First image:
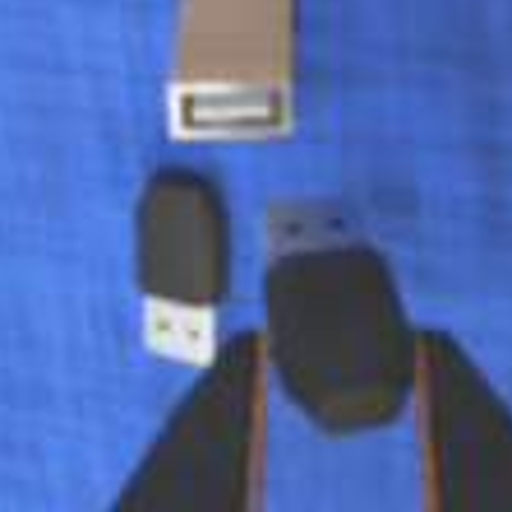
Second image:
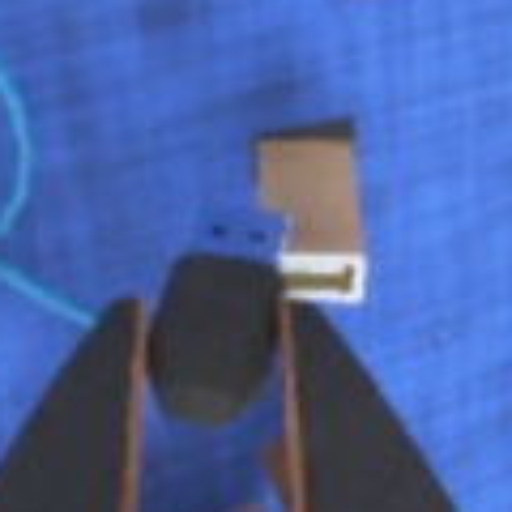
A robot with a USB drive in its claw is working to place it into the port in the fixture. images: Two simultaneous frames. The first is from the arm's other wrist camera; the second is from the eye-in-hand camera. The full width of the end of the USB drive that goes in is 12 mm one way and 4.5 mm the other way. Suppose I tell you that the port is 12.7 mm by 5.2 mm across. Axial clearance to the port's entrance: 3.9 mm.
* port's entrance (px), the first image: (230, 110)
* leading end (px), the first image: (306, 212)
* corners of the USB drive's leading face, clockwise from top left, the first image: (258, 203), (353, 191), (353, 221), (259, 234)
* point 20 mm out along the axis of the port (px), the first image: (223, 212)
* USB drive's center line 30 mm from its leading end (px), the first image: (356, 395)
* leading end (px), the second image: (245, 220)
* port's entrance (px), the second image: (310, 277)
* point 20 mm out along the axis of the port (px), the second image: (315, 387)
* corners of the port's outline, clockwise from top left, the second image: (265, 260), (355, 263), (354, 293), (265, 290)
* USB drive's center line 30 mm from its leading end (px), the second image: (199, 390)
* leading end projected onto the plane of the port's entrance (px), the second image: (245, 202)
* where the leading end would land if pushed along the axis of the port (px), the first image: (306, 193)
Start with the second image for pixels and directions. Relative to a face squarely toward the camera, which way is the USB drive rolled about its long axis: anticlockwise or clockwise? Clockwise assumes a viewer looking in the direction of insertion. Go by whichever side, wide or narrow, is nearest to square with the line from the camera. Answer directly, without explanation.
anticlockwise
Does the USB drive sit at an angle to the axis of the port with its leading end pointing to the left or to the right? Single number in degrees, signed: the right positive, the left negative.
+9
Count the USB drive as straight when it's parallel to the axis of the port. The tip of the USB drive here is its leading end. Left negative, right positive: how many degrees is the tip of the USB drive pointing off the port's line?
9°
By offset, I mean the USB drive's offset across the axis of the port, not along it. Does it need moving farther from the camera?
Yes.
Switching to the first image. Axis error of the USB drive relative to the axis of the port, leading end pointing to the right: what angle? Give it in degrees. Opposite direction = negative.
-9
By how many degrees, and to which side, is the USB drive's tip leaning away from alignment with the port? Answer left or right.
9 degrees, left
